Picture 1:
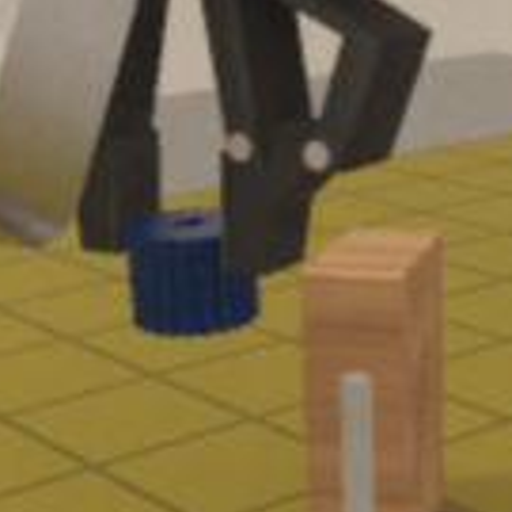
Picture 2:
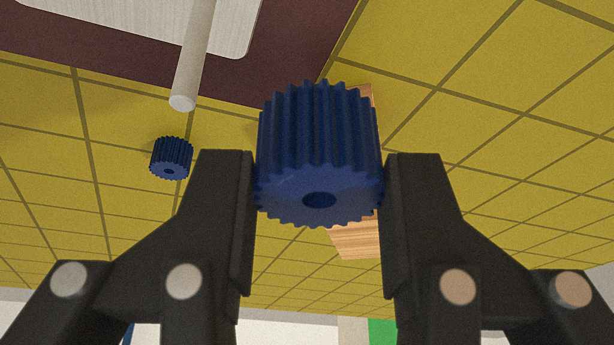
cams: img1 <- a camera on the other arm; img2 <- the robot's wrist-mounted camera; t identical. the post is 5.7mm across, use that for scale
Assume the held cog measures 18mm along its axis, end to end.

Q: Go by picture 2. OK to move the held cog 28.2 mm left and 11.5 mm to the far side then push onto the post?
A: Not yet. Tilt the held cog's rear end 2.7 degrees to the far side, pivoting on its leading end. Then make that move, and guide it straight on.
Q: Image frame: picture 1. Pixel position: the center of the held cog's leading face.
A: (197, 317)
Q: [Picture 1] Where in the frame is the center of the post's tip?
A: (355, 376)
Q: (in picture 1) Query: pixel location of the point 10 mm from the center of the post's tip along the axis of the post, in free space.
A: (354, 322)
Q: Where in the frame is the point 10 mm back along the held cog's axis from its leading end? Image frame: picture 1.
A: (192, 264)
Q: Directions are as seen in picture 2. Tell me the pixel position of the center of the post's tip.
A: (181, 105)
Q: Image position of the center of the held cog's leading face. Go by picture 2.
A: (317, 121)
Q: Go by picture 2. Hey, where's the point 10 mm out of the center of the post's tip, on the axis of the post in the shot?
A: (173, 142)
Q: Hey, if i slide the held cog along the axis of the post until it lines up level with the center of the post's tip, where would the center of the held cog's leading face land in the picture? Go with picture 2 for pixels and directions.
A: (317, 89)
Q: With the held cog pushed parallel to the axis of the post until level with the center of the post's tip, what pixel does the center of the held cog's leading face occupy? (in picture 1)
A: (199, 362)
